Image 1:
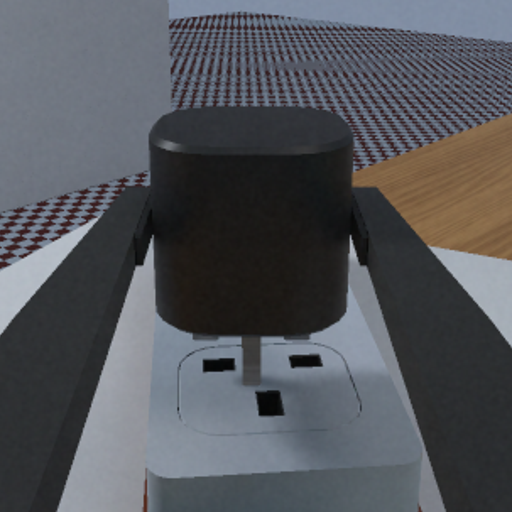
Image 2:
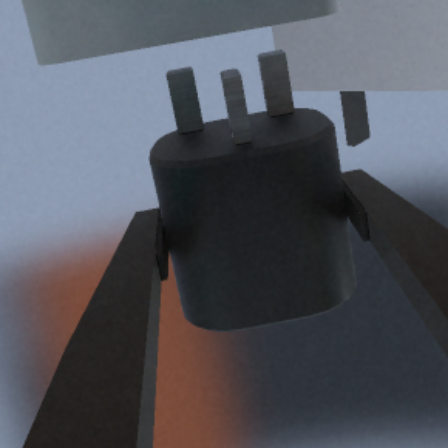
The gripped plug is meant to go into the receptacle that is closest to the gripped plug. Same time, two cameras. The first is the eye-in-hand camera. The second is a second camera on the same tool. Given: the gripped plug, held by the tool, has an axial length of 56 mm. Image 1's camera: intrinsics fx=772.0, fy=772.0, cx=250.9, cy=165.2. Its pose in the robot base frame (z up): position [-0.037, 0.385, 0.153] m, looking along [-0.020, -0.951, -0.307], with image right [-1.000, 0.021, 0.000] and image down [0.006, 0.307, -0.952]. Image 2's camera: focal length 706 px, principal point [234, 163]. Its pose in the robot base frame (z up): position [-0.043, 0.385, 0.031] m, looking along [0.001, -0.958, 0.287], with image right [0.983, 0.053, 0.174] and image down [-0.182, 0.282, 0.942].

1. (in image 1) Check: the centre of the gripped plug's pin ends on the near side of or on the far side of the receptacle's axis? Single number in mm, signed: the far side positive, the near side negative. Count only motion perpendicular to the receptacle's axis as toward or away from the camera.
-5
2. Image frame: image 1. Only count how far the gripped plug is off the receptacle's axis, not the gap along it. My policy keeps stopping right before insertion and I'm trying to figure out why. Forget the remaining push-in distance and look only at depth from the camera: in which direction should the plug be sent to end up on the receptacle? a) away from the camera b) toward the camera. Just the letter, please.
a
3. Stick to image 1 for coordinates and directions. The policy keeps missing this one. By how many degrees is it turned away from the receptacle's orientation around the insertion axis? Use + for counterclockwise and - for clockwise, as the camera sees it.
-5°
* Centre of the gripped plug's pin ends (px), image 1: [251, 358]
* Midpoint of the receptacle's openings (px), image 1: [266, 384]
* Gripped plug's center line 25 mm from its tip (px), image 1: [251, 259]
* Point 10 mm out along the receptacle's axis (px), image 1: [266, 348]
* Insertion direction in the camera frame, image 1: [0.00, 0.95, 0.31]
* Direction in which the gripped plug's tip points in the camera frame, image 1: [0.00, 0.95, 0.31]
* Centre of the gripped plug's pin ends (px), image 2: [227, 66]
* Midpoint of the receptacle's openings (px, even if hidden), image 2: [202, 22]
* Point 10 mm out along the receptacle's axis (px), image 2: [210, 66]
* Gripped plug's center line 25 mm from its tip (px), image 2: [246, 172]
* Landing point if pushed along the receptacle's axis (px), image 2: [219, 21]
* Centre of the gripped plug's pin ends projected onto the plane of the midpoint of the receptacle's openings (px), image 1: [251, 395]
